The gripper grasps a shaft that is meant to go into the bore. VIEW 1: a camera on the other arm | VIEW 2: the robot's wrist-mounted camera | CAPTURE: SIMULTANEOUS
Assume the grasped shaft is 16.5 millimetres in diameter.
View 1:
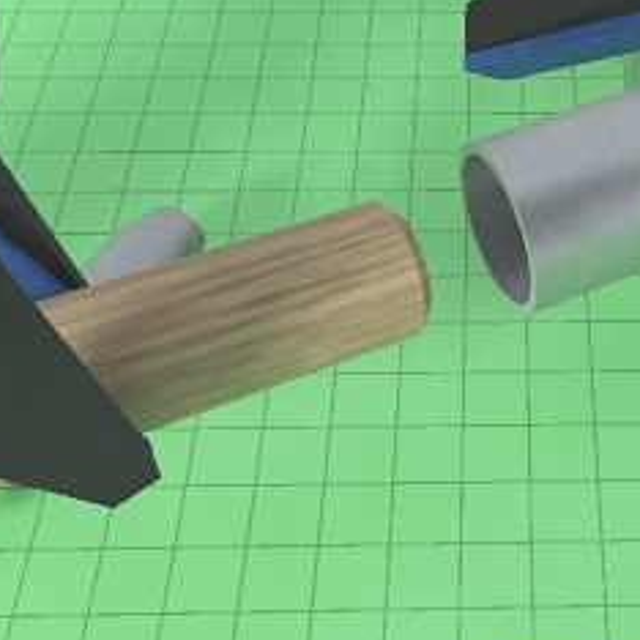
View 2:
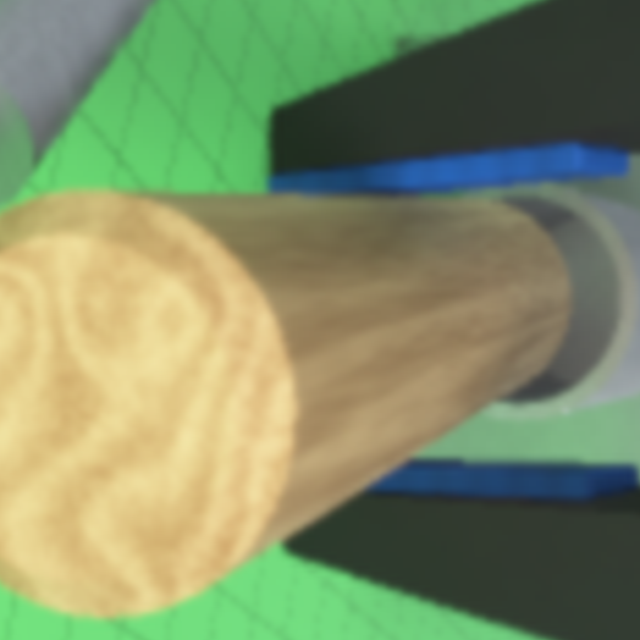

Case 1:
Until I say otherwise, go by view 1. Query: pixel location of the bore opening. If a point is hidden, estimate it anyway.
(495, 230)
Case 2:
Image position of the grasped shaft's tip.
(406, 264)
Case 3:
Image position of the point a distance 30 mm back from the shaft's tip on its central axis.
(151, 348)
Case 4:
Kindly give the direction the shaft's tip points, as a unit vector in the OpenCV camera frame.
[0.85, -0.31, 0.42]
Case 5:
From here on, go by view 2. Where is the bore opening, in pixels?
(518, 299)
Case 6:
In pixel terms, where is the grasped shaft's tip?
(475, 297)
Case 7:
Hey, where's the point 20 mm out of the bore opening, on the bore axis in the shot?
(453, 298)
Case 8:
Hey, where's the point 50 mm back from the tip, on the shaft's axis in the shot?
(310, 343)
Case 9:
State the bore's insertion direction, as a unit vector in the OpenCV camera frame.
[0.33, 0.04, 0.94]
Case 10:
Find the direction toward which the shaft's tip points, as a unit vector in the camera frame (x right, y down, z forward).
[0.23, -0.02, 0.97]
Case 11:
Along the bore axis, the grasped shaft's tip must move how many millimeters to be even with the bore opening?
11.4 mm
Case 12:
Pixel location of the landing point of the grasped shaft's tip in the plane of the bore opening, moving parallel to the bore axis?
(511, 298)
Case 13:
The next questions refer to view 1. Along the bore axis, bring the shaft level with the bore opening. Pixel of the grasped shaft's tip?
(495, 233)
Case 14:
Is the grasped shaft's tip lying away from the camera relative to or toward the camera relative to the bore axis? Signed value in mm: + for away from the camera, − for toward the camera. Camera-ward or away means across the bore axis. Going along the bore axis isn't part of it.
0.6
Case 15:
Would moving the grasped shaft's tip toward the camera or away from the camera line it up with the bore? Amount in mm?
Toward, 0.6 mm
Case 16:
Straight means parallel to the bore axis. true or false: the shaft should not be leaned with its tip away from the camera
true
